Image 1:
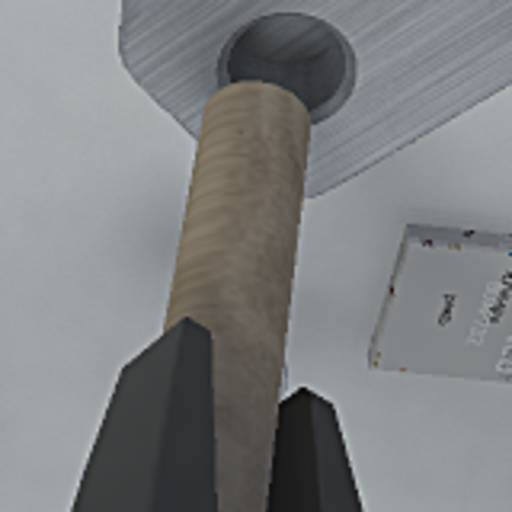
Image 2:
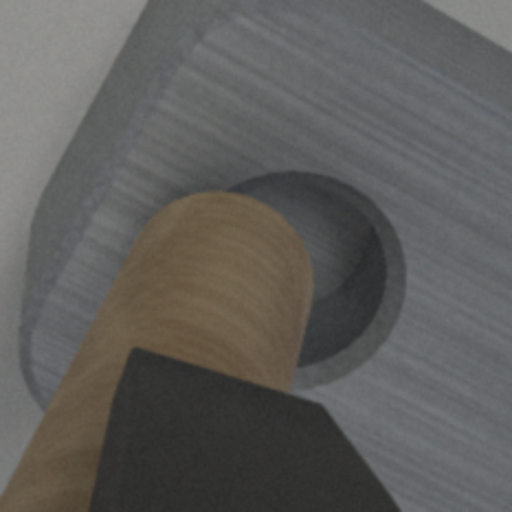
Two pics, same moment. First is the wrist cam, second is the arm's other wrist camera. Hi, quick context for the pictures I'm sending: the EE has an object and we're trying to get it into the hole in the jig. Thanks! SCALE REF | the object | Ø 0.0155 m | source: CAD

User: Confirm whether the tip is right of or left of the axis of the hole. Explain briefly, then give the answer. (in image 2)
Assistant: Tip at [222, 275], hole at [289, 284]
Gap along the axis ≈ 2.9 mm
Pushed straight in, it lands at [221, 263]
Its miss has a component of 63.8 px left
Scale that way ≈ 11.82 px/mm
Offset = 63.8 / 11.82 = 5.4 mm
Answer: left
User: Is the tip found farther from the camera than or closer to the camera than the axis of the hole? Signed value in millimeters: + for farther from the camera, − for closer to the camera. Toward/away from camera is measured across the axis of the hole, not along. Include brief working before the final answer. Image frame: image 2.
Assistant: Image 2: tip at [222, 275], hole at [289, 284]
Image 1: tip at [258, 111], hole at [286, 73]
Let g be the gap along the axis, d the offset away from image 2's camera, and s the offset to the right in image 2
s ≈ -5.4 mm
In image 2 it looks -1.8 mm out along the axis: 0.38 g + 0.93 d + 0.04 s = -1.8
In image 1 it looks 5.3 mm out along the axis: 0.58 g + 0.21 d - 0.78 s = 5.3
Solving: g = 2.9 mm, d = -2.9 mm
Answer: -2.9
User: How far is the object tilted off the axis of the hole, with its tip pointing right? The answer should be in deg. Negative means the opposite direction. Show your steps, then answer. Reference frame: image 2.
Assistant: Tip at [222, 275]
10 mm back along its center line: [207, 316]
If it were straight, that would be at [227, 322]
The difference has a component of 19.5 px left
At about 12.68 px/mm, that's 19.5 / 12.68 = 1.5 mm
Its rear end leans asin(1.5 / 10) = 9° that way, so its tip points right
Answer: 9
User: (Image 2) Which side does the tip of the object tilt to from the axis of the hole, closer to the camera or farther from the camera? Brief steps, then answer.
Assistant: Tip at [222, 275]
10 mm back along its center line: [207, 316]
If it were straight, that would be at [227, 322]
The difference has a component of 8.6 px closer to the camera
At about 11.73 px/mm, that's 8.6 / 11.73 = 0.7 mm
Its rear end leans asin(0.7 / 10) = 4° that way, so its tip points farther from the camera
Answer: farther
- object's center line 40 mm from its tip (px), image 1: [224, 338]
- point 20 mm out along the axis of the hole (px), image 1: [289, 163]
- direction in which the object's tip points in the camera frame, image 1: [0.11, -0.82, 0.57]
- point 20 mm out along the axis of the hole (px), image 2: [307, 382]
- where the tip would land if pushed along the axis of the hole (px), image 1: [258, 99]
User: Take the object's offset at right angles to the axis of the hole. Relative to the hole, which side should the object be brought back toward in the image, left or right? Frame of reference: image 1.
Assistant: Right
